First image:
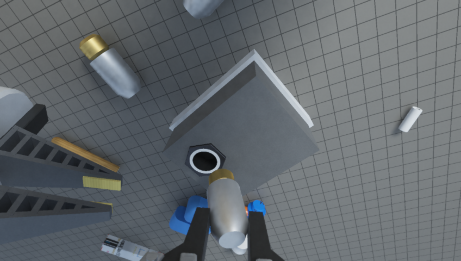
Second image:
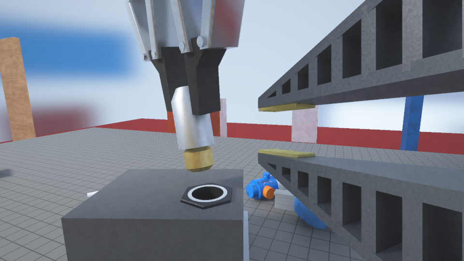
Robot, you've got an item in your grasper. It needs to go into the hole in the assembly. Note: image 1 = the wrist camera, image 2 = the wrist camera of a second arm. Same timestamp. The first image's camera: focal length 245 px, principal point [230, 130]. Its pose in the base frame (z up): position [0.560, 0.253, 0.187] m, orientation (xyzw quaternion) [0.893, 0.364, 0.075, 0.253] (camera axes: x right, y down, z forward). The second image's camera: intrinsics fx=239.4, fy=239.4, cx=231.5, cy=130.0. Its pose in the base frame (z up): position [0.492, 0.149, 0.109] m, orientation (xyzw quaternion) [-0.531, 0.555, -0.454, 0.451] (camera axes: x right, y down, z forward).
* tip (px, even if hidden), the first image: [220, 176]
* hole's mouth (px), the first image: [204, 161]
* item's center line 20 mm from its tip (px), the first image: [224, 198]
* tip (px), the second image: [200, 169]
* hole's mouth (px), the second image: [207, 192]
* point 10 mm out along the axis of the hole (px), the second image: [207, 175]
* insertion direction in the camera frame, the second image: [0.02, 0.98, 0.18]
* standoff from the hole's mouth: 9.1 mm
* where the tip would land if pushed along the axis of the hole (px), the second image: [201, 184]
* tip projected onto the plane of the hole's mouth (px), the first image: [221, 167]
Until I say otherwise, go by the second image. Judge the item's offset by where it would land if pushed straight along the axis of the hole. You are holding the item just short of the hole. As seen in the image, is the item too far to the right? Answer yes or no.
No
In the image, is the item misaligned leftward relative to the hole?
Yes
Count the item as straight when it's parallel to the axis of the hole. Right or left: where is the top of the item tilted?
left
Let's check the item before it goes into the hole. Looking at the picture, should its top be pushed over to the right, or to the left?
Right
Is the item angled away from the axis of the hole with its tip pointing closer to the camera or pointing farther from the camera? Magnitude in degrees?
10 degrees closer
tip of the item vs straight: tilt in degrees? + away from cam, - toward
-10°
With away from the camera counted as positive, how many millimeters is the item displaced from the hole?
12.1 mm
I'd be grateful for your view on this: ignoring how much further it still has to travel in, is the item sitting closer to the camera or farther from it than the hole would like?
farther
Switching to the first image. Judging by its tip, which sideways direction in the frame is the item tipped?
Left
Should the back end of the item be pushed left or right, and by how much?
Left, 12°
